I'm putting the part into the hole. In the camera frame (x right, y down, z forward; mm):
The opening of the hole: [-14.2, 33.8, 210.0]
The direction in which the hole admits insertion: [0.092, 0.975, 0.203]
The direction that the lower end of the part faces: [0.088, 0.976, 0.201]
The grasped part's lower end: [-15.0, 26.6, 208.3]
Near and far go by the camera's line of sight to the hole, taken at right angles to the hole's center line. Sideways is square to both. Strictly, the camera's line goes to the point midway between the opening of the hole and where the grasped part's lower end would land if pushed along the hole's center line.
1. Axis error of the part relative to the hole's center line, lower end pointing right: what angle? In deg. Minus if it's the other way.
0
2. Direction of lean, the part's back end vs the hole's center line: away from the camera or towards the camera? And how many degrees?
0°
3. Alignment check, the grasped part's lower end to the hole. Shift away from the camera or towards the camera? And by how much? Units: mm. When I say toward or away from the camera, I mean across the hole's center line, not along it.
0.2 mm away
